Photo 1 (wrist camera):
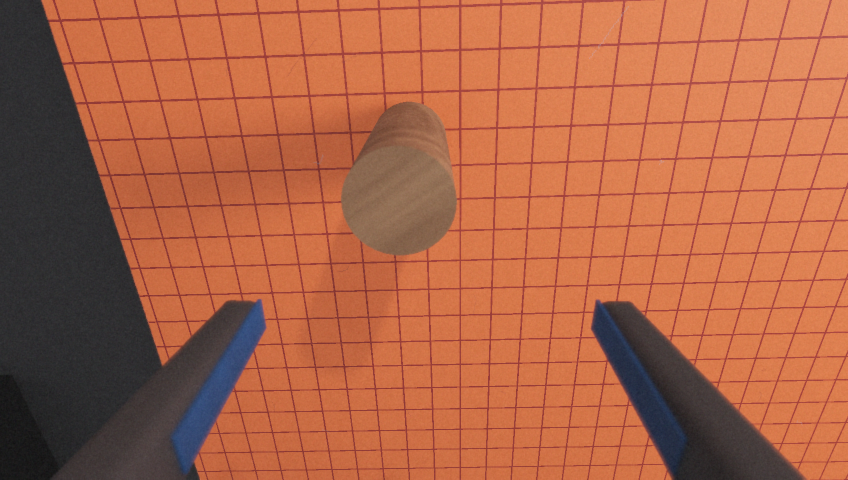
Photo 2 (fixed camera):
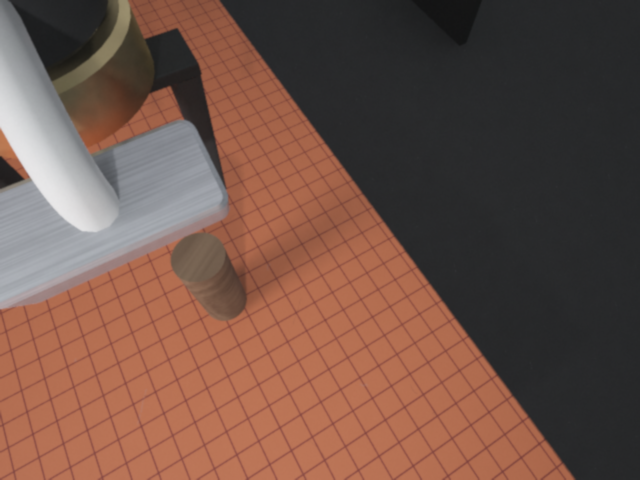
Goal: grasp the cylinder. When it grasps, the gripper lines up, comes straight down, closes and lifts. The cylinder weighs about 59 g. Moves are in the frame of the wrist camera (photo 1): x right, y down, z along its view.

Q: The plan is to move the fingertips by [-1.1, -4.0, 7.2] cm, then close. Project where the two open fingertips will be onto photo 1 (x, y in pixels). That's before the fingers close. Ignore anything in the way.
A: [302, 174] and [492, 174]

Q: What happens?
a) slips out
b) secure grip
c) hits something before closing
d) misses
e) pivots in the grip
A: b
